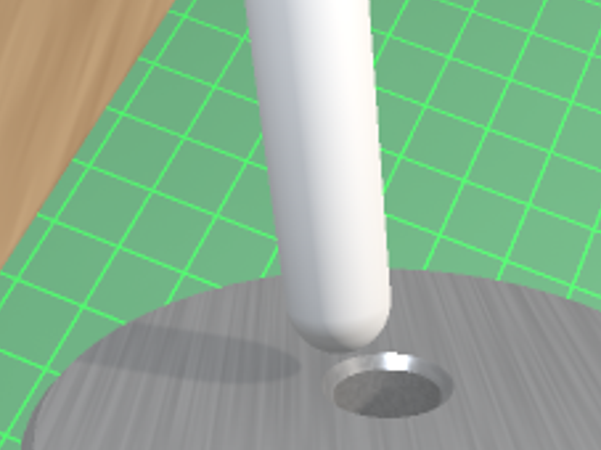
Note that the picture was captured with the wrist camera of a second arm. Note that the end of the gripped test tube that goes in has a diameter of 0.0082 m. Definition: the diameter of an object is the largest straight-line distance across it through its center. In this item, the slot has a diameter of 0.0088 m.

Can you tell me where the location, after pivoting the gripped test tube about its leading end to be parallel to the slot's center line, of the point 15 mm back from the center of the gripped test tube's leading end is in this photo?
[340, 159]
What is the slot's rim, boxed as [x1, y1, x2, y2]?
[333, 358, 441, 411]
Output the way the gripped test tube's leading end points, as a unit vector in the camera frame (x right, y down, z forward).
[0.08, 0.88, 0.48]
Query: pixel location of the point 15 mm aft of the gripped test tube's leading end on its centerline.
[323, 158]
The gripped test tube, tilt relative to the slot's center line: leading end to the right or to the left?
Right
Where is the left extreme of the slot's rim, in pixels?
[332, 383]
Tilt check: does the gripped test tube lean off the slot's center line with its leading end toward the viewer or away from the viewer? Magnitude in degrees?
2° toward
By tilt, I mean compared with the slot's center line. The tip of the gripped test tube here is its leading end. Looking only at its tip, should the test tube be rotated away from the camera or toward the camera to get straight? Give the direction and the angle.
Away from the camera, 2°
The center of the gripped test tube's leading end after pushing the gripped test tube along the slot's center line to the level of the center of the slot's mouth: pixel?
[343, 378]
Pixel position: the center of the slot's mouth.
[387, 383]
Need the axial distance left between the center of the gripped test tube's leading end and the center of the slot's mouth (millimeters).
3
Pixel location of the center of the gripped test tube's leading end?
[343, 347]
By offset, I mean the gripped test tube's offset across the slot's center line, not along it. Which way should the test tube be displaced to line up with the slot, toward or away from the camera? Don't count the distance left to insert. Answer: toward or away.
toward
